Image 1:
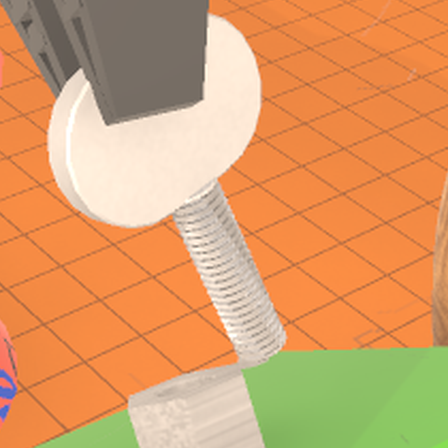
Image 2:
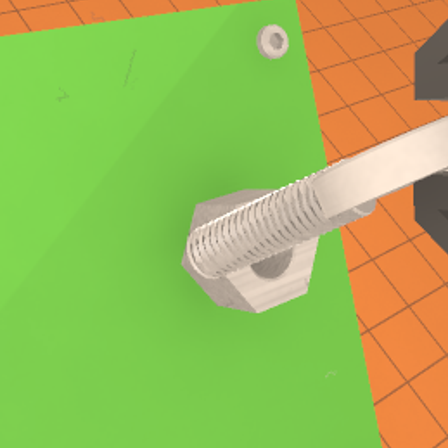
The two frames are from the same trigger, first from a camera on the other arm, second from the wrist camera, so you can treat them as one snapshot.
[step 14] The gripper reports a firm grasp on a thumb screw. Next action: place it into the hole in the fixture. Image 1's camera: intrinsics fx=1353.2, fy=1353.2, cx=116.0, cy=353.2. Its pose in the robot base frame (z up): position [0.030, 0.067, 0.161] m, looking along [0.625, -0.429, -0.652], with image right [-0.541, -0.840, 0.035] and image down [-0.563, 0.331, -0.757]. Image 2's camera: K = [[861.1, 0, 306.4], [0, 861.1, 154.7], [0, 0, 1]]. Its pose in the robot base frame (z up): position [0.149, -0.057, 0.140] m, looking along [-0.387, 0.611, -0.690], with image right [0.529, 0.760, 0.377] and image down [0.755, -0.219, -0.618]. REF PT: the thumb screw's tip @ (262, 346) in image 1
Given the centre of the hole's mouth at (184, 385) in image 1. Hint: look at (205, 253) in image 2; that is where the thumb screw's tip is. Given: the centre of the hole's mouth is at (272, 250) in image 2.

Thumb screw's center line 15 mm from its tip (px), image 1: (212, 236)
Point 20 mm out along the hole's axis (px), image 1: (129, 209)
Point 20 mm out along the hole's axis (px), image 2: (392, 261)
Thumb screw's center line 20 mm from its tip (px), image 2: (347, 190)
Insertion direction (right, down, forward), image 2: [-0.62, 0.03, 0.78]
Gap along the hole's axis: 1 mm
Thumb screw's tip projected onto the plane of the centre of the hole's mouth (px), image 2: (200, 253)
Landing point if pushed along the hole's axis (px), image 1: (265, 356)
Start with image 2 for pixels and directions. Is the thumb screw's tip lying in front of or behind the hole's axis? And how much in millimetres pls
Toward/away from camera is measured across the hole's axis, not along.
10 mm in front
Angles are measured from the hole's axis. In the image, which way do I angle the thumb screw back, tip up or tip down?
Tip up
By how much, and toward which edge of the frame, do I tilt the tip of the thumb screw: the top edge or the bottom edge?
22° toward the top edge
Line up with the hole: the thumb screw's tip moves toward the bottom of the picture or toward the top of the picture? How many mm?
1 mm up
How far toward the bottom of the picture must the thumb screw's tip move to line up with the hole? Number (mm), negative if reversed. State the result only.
-1
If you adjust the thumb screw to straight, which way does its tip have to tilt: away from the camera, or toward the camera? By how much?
Away from the camera, 11 degrees
